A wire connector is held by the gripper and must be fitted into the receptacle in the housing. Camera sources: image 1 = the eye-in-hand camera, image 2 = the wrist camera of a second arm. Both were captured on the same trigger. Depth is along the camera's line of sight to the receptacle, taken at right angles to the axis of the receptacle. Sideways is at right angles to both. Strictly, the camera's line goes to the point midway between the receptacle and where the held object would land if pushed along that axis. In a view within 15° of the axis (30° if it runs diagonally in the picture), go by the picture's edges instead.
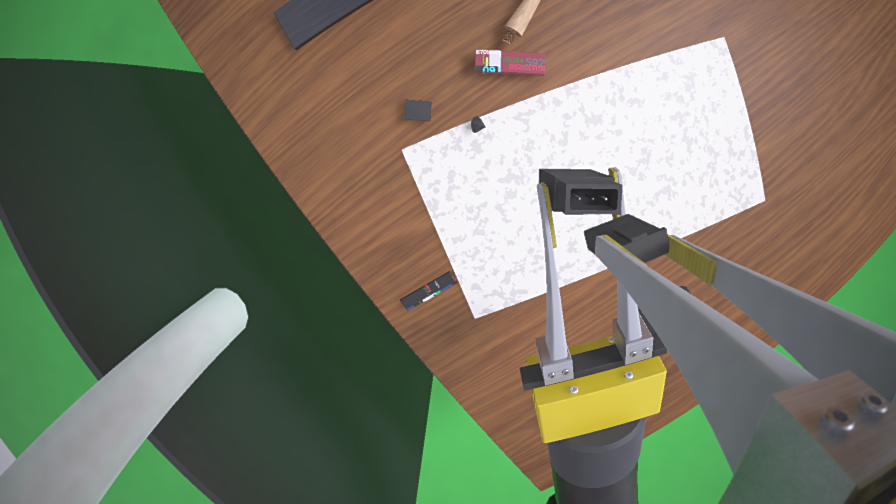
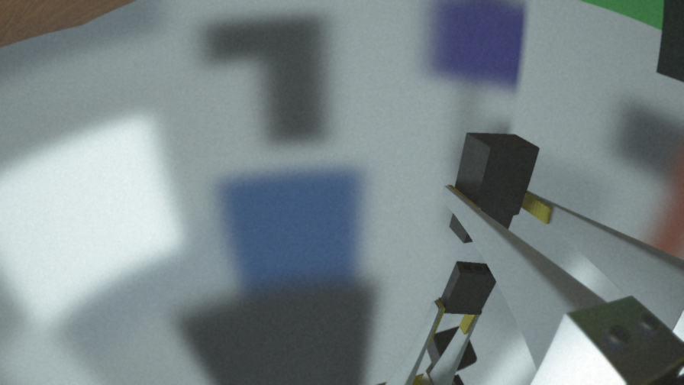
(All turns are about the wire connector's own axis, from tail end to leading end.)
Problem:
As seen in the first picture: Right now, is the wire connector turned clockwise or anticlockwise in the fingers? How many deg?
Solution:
anticlockwise, 19°
